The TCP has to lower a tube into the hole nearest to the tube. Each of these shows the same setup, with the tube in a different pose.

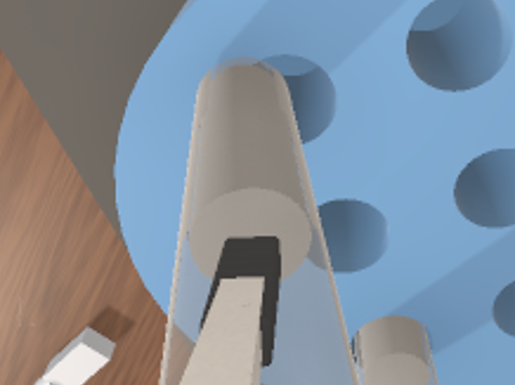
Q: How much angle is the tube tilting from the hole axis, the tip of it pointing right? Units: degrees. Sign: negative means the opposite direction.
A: -7
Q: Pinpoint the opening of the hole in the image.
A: (285, 102)
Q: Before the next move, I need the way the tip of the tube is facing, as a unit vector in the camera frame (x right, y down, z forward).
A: [-0.14, -0.36, 0.92]
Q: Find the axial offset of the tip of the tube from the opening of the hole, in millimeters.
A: 1.8 mm

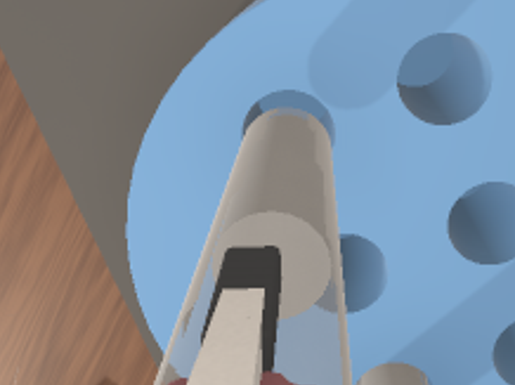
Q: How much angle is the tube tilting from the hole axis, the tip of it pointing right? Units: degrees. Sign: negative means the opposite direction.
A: 0
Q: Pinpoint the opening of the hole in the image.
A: (288, 135)
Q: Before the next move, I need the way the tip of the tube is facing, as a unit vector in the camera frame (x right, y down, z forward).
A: [-0.01, -0.21, 0.98]
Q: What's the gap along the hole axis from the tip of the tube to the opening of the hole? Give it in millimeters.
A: Can't tell exactly from this far: roughly 5 to 27 mm. A closer look would help.

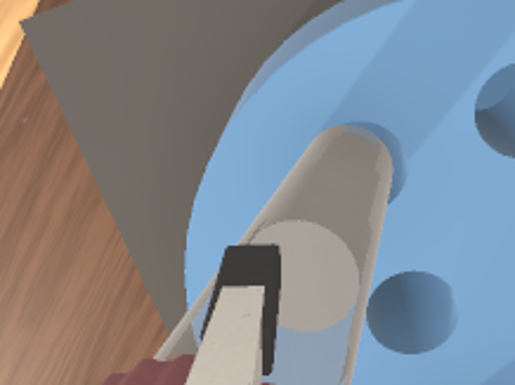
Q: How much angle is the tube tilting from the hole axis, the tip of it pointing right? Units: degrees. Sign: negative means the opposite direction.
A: +11
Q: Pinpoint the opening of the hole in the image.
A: (358, 168)
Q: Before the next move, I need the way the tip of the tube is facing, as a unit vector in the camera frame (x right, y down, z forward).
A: [0.19, -0.16, 0.97]
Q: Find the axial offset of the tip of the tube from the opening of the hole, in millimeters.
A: 3.4 mm

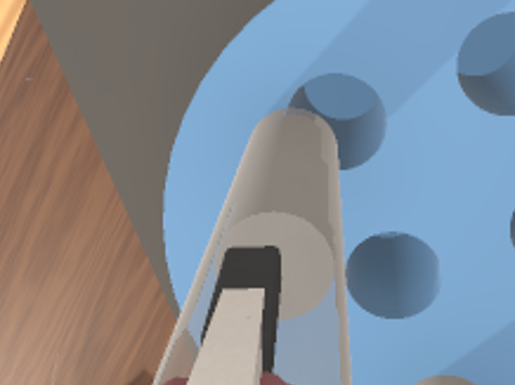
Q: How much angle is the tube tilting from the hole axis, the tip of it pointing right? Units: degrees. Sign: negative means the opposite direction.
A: -4
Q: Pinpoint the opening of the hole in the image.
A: (335, 122)
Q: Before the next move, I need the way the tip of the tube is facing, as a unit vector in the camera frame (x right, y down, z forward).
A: [0.01, -0.21, 0.98]
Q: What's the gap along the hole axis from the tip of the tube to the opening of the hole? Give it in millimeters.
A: Can't tell exactly from this far: roughly 0 to 12 mm. A closer look would help.

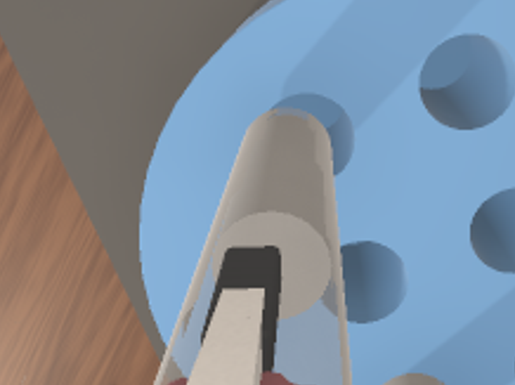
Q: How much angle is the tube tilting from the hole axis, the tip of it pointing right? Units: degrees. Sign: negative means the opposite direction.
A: 0
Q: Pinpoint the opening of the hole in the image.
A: (306, 140)
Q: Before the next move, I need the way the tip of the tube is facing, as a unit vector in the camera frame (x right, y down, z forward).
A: [-0.01, -0.21, 0.98]
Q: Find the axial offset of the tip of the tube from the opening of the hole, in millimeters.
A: 8.2 mm

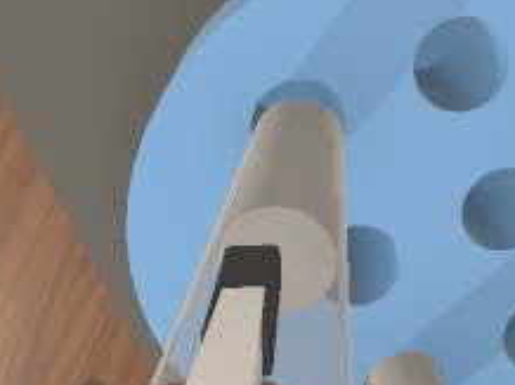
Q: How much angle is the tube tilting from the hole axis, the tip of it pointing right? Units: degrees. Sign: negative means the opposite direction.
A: +7
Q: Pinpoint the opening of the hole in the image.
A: (300, 126)
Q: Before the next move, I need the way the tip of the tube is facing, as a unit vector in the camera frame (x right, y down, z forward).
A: [0.03, -0.24, 0.97]
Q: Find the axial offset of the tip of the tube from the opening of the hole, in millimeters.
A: 5.1 mm

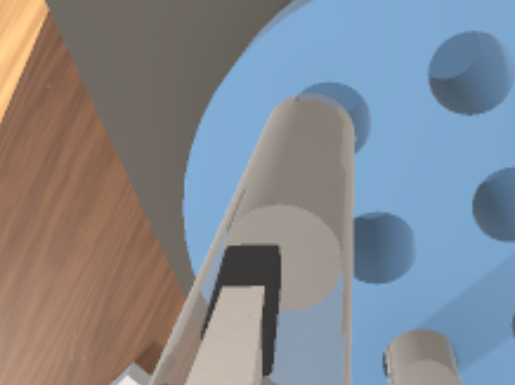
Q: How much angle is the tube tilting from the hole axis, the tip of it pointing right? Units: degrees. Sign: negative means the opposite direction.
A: +2
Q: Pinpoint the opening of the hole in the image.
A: (329, 122)
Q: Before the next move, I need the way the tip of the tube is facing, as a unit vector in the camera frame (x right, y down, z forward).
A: [0.07, -0.26, 0.96]
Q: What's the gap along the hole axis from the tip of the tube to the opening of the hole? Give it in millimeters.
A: Can't tell exactly from this far: roughly 27 to 51 mm. A closer look would help.

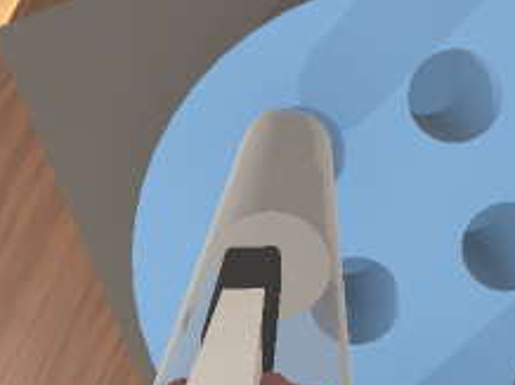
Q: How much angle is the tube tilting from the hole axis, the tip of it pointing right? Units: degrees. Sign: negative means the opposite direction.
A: 0
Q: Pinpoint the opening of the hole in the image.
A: (299, 153)
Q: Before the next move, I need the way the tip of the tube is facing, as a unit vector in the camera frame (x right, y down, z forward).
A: [-0.01, -0.21, 0.98]
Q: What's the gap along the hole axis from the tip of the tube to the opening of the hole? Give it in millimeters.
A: Can't tell exactly when looking along the axis: roughly 3 to 25 mm. A side view would settle it.
